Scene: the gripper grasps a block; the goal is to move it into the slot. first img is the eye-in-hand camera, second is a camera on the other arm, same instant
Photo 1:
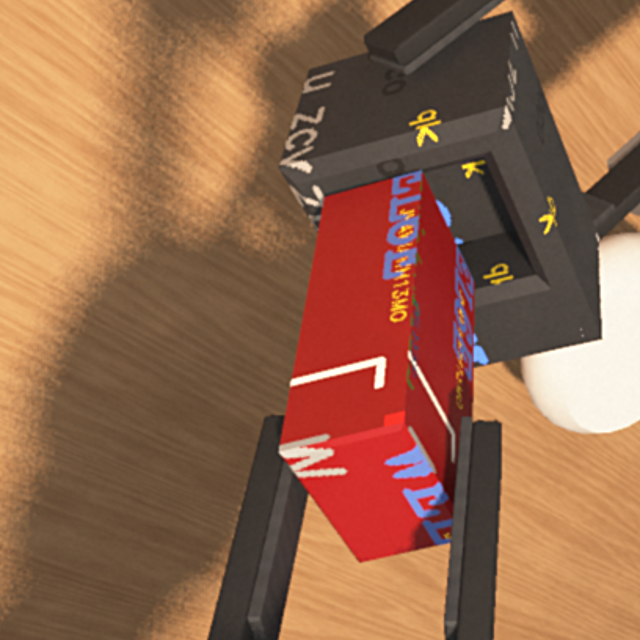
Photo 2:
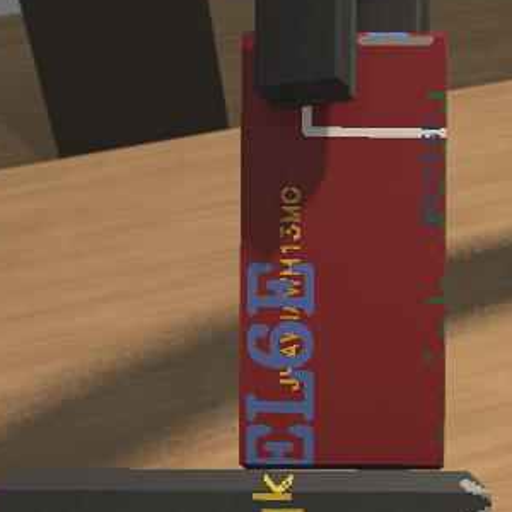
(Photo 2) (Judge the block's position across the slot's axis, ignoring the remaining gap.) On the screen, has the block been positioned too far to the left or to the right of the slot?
It has been positioned too far to the right.
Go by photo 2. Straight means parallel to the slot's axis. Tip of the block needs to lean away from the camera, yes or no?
No
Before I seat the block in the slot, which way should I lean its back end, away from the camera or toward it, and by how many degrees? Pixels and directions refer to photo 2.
Away from the camera, by 3 degrees.
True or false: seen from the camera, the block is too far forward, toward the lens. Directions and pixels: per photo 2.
False
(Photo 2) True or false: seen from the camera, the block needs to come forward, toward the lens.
True
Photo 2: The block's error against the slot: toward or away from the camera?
Away
